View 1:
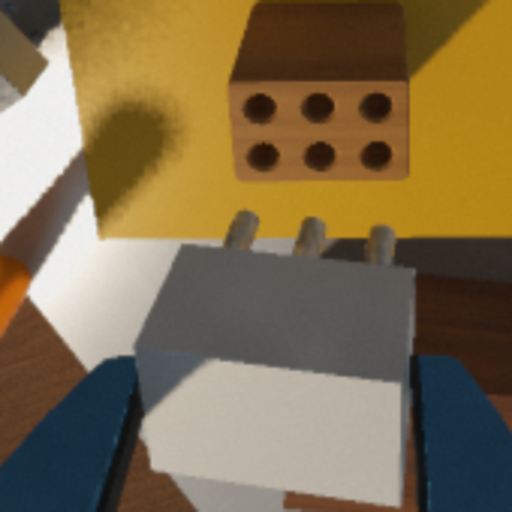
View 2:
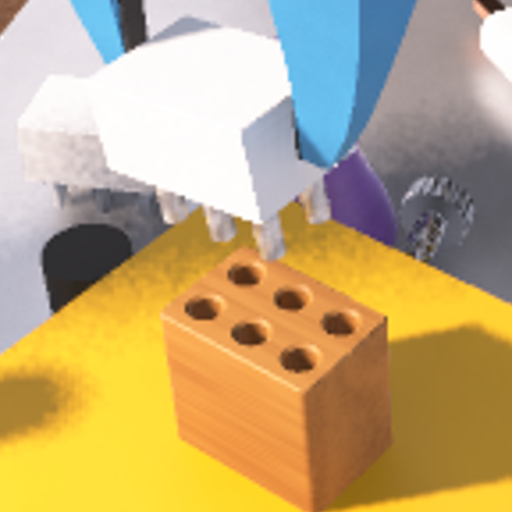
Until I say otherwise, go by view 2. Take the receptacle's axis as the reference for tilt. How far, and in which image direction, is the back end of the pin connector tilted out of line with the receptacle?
6° to the left
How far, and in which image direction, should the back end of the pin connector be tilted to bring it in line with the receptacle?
6° to the right
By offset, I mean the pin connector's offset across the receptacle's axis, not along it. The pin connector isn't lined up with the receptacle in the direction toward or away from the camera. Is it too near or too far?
Too near
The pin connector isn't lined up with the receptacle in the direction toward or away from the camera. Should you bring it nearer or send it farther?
Farther
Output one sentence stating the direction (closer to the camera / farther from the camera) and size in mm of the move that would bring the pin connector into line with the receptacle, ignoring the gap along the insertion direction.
Move it 4 mm farther from the camera.
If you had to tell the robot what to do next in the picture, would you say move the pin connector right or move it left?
I'd say move it right.
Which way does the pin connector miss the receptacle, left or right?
left
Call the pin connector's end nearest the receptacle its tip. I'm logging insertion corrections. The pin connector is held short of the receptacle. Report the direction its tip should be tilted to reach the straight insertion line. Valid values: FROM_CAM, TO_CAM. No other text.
FROM_CAM
